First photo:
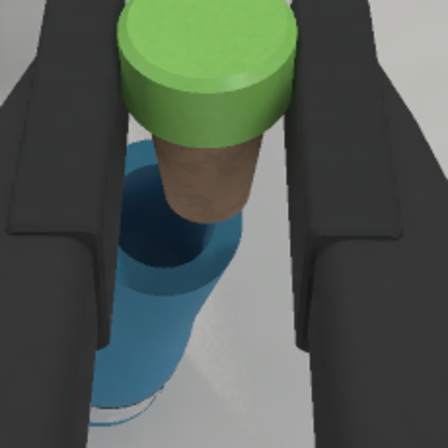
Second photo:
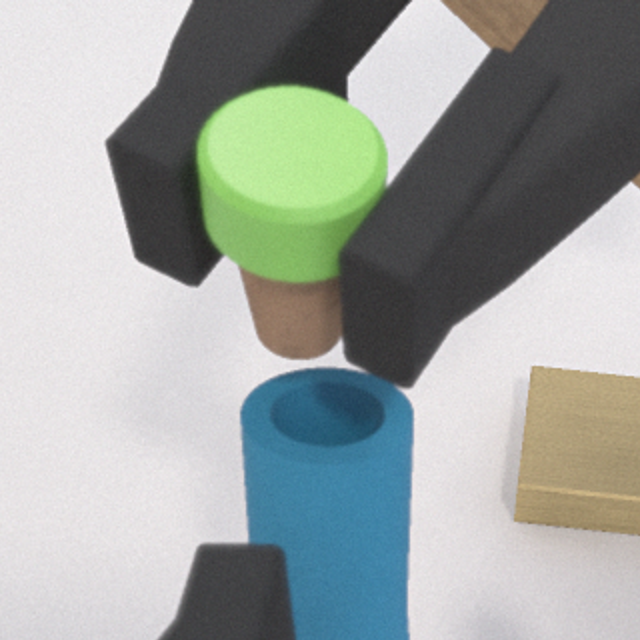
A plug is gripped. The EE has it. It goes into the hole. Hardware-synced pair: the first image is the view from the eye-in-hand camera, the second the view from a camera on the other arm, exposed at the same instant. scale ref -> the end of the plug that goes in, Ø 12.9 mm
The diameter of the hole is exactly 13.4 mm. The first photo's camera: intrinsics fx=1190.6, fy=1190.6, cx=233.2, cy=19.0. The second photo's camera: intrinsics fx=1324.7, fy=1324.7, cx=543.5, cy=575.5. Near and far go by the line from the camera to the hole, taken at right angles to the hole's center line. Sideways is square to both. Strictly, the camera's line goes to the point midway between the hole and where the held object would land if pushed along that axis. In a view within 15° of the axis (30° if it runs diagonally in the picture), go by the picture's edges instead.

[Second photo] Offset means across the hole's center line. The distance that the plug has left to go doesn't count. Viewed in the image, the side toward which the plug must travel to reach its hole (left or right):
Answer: Right
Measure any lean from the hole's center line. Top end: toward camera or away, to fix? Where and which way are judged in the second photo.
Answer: away
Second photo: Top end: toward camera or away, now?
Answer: toward
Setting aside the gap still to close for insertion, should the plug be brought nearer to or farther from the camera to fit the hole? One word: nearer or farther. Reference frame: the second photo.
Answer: nearer
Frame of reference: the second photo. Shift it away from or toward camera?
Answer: Toward
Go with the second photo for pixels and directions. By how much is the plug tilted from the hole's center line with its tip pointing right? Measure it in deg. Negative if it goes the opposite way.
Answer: 0
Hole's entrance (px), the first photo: [162, 214]
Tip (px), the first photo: [207, 188]
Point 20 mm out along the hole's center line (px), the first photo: [189, 151]
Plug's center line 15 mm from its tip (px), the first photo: [207, 100]
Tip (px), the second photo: [299, 325]
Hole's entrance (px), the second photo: [328, 413]
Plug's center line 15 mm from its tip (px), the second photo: [296, 232]
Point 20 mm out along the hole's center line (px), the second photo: [325, 258]
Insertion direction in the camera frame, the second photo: [-0.09, 0.75, 0.65]
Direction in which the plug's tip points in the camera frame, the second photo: [-0.14, 0.48, 0.86]
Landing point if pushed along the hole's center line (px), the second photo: [301, 403]
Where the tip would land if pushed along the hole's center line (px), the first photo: [192, 219]
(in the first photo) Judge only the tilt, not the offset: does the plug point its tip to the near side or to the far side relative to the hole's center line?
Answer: Near side
